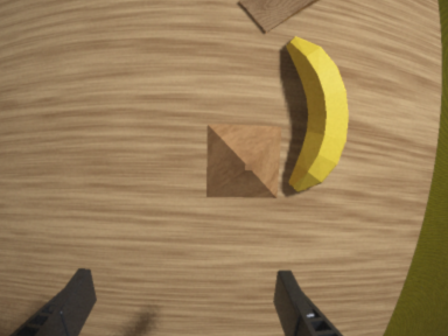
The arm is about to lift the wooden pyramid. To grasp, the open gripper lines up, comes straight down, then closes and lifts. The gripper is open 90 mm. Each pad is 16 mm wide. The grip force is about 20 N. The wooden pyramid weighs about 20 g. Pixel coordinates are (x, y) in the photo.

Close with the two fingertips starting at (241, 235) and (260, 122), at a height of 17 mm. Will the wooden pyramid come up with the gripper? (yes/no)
no
